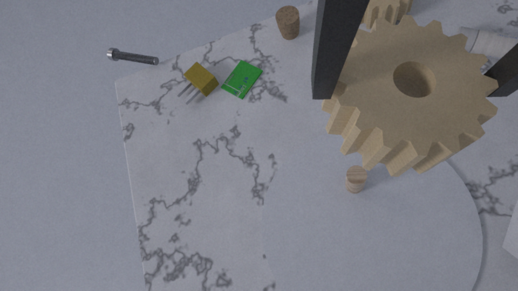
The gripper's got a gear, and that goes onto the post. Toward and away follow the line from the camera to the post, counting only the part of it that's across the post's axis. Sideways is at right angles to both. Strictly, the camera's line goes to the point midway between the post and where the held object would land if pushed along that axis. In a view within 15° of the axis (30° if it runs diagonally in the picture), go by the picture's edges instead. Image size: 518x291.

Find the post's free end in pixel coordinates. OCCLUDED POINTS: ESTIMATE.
[356, 174]

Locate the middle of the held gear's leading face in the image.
[389, 111]

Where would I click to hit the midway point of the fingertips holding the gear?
[405, 89]

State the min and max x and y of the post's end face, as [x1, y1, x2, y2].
[346, 165, 367, 184]

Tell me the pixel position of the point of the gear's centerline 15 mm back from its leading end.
[404, 91]

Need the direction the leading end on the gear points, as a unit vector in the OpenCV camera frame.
[0.02, 0.36, 0.93]

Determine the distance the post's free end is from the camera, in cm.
22.5 cm

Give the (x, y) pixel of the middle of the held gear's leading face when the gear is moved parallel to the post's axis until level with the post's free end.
[368, 172]

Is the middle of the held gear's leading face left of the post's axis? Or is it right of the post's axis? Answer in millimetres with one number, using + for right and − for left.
6.8

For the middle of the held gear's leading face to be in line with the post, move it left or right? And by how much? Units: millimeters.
6.8 mm left

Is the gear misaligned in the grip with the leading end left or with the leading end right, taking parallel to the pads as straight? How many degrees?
0.0 degrees

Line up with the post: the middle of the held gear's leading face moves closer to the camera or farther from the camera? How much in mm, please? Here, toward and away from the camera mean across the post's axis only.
3.4 mm closer

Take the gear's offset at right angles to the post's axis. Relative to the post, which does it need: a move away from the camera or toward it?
toward

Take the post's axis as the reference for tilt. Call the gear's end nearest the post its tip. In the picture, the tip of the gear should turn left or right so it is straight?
right

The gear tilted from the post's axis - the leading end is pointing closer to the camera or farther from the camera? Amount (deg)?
4.2 degrees closer

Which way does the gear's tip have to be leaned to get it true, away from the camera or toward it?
Away
